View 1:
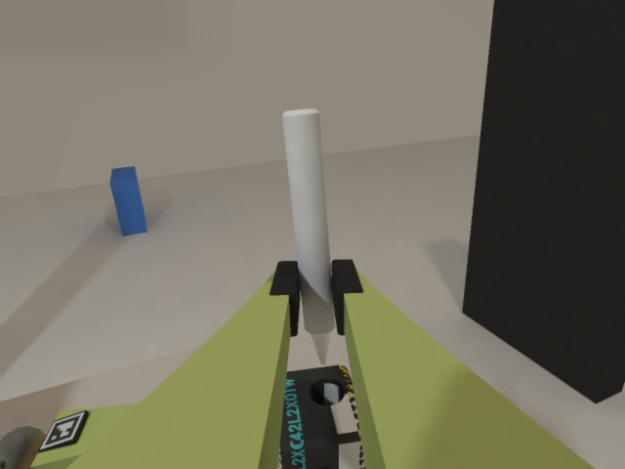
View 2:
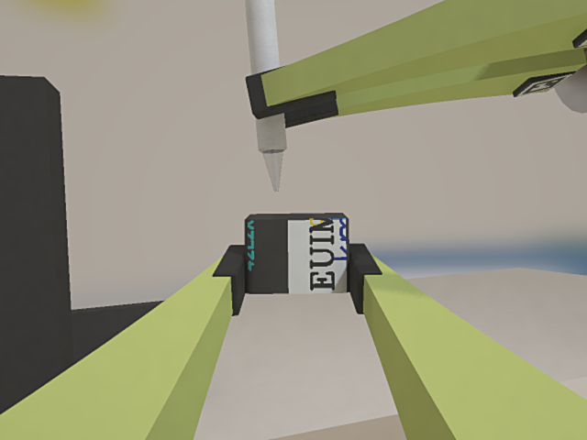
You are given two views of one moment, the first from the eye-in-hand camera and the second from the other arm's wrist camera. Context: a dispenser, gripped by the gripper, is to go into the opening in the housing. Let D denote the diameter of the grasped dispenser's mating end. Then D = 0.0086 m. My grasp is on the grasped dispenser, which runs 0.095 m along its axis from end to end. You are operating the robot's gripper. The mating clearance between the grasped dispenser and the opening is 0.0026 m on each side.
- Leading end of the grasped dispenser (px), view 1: [323, 363]
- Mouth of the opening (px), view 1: [327, 391]
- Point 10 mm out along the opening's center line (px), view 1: [326, 371]
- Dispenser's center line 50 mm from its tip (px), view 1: [312, 244]
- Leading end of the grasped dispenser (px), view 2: [276, 191]
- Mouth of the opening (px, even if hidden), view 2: [288, 215]
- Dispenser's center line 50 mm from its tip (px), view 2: [265, 66]
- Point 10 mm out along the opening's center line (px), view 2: [288, 190]
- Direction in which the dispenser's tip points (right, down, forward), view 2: [0.09, 1.00, 0.02]
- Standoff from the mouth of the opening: 0.0096 m
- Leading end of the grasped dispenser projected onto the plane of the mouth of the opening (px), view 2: [276, 215]
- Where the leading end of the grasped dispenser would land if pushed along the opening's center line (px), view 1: [323, 382]
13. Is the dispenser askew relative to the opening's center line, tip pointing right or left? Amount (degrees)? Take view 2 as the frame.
Right, 4°
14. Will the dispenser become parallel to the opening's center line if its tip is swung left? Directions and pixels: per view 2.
Yes
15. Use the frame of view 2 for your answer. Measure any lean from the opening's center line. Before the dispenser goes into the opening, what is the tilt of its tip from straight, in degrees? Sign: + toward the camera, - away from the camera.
-3°
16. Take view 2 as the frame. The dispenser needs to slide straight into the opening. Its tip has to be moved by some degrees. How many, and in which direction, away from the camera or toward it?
3 degrees, toward the camera.
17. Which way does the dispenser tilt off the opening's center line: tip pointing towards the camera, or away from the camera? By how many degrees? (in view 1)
Towards, 4°
